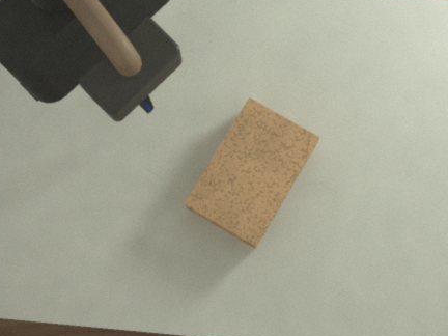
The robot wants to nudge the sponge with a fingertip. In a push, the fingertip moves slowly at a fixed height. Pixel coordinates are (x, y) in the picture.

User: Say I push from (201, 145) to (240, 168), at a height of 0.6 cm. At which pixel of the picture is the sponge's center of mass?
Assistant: (252, 173)

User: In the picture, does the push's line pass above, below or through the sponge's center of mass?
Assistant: Through it

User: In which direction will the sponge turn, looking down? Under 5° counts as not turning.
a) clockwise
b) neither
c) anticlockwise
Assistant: b
